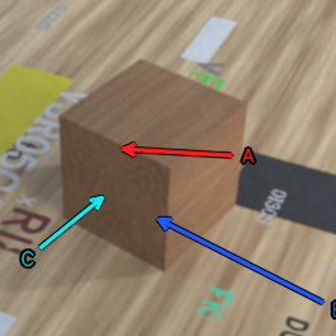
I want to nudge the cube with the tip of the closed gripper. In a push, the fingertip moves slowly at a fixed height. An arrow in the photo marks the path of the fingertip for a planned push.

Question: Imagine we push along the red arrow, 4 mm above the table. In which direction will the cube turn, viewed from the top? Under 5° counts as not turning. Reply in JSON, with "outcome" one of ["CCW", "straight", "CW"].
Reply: {"outcome": "CCW"}
